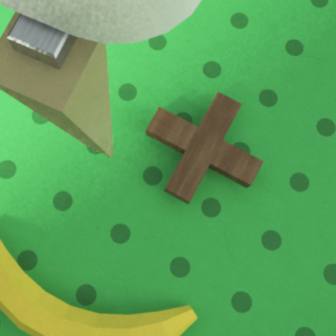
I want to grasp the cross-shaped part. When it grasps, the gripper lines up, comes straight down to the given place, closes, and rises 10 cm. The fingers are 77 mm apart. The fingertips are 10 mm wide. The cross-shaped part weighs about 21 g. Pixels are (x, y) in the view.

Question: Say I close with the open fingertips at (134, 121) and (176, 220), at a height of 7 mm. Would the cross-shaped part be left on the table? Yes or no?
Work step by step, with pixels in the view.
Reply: Way in: clear.
The fingers overlap it by 5 mm from their tips.
They only catch its edge, so the first finger pushes it aside.
Answer: Yes
